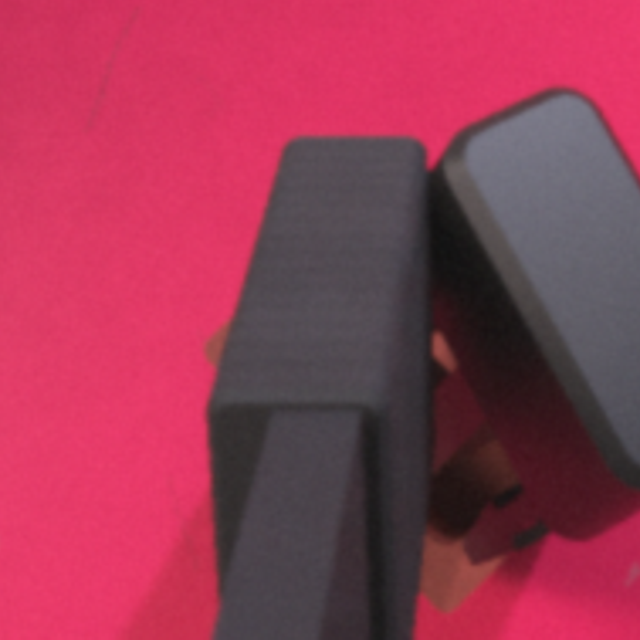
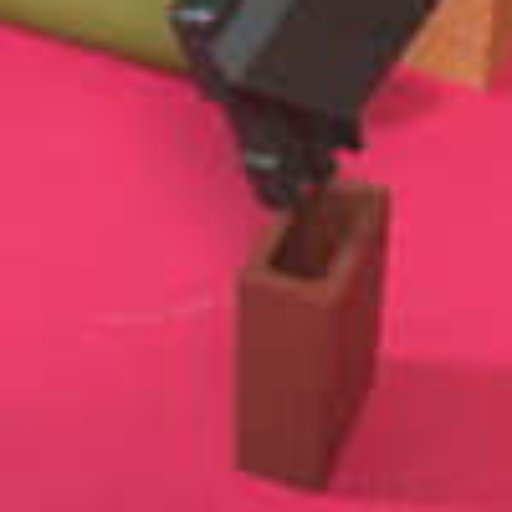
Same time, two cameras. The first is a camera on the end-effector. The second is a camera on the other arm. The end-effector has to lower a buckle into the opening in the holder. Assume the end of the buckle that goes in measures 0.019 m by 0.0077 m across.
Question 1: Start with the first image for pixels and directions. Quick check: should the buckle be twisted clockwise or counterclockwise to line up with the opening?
counterclockwise
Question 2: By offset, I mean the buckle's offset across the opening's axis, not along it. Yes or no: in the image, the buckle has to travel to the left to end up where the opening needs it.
Yes
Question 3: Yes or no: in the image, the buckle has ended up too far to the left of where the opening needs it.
No
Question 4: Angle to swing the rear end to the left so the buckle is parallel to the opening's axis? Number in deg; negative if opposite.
17
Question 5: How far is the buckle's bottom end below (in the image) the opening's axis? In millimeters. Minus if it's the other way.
1.6
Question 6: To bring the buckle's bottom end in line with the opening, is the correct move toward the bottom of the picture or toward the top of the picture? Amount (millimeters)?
1.6 mm up
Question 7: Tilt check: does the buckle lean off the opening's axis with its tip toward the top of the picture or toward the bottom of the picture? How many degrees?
14° down
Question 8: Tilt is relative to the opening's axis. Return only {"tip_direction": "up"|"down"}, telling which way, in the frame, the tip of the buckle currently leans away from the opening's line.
{"tip_direction": "down"}
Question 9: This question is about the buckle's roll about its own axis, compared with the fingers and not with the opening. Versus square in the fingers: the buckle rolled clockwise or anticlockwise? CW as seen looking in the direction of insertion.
anticlockwise
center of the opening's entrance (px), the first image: [394, 405]
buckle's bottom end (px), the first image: [459, 429]
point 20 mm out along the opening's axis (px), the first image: [367, 405]
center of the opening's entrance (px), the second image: [317, 231]
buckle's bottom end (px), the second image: [314, 176]
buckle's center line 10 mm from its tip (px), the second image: [293, 120]
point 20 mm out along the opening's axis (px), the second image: [323, 126]
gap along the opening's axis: 5.9 mm
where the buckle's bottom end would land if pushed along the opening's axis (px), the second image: [313, 206]
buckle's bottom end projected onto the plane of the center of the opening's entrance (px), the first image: [464, 428]
